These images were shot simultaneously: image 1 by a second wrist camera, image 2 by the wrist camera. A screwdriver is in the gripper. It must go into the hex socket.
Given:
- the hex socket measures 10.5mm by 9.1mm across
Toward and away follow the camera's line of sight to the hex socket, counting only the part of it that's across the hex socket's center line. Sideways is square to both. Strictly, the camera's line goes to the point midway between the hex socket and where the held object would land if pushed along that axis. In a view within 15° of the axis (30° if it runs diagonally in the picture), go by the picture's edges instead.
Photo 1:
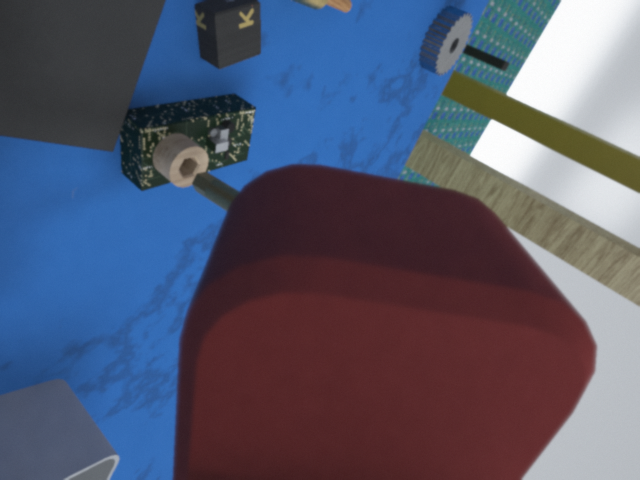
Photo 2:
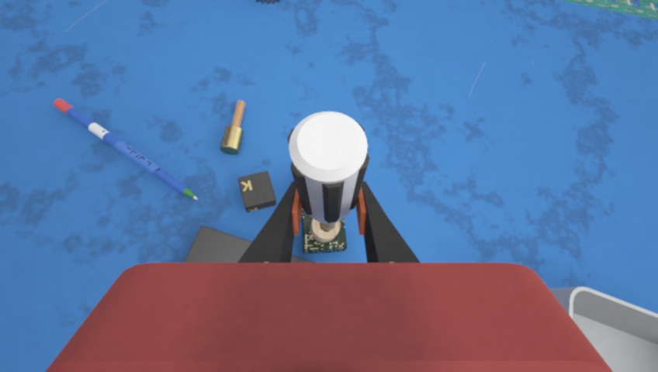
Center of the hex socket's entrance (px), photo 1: (189, 167)
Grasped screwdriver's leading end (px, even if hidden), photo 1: (200, 180)
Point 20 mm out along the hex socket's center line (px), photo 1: (217, 189)
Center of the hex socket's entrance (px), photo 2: (326, 224)
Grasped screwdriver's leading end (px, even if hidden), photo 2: (328, 224)
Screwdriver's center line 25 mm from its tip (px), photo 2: (328, 215)
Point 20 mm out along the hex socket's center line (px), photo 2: (330, 217)
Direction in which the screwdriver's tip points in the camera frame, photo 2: [0.00, 0.33, 0.94]
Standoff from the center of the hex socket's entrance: 11.0 mm
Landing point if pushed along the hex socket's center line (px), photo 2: (326, 227)
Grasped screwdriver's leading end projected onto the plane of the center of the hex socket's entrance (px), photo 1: (185, 168)
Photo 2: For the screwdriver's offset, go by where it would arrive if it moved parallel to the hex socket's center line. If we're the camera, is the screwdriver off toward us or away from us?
toward us
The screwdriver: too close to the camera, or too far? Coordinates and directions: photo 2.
Too close
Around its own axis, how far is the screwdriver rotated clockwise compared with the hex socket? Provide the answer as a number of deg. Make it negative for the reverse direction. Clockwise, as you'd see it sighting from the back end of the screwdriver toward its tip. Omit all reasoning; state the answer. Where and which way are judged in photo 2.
+5
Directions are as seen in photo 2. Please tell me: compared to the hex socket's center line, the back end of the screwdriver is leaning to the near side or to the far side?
Near side
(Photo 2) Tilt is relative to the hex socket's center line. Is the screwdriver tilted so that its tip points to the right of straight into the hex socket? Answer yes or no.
yes
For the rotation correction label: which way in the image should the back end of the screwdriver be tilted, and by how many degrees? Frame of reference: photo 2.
Right, 6°
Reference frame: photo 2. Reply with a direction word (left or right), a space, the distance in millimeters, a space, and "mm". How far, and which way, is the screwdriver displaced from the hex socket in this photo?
right 1.4 mm
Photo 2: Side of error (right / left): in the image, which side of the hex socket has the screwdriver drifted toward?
Right
